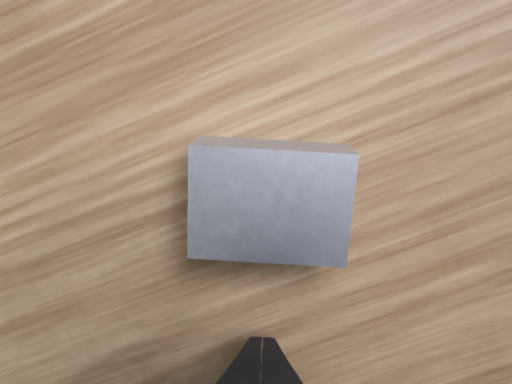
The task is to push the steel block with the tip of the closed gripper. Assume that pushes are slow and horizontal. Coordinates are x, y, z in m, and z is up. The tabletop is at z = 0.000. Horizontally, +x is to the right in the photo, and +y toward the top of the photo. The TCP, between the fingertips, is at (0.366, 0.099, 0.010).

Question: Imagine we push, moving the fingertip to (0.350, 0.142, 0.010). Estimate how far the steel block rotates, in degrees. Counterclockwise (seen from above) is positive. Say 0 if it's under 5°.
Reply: -35
